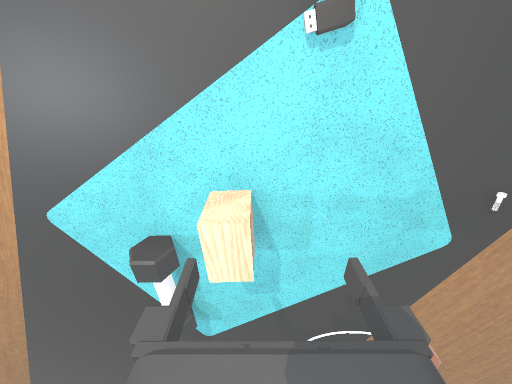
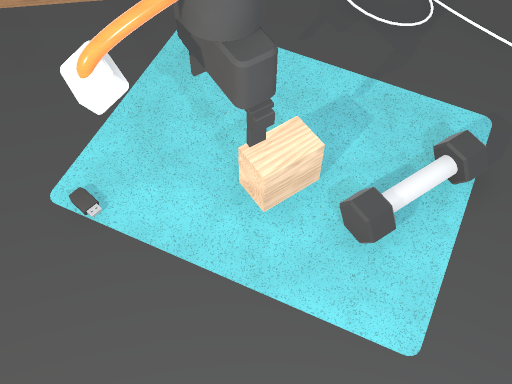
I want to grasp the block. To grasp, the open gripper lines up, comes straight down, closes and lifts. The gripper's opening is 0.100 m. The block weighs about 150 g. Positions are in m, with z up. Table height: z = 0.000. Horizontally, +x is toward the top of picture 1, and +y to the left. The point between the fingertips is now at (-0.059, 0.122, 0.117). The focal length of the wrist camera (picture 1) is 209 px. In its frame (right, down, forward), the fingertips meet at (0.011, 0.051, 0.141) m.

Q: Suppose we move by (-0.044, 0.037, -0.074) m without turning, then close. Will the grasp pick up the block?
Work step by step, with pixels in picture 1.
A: Open fingertips: (186, 242) and (278, 242)
Their height above the table: 0.044 m
Way in: clear.
The fingers overlap it by 0.021 m from their tips.
Width at the pads: 0.048 m
Once gripped, the pads press on it head-on.
Weight: about 150 g
Center of mass: (231, 234), 0.003 m horizontally from the middle of where it's gripped
The pads can hold that.
Answer: Yes
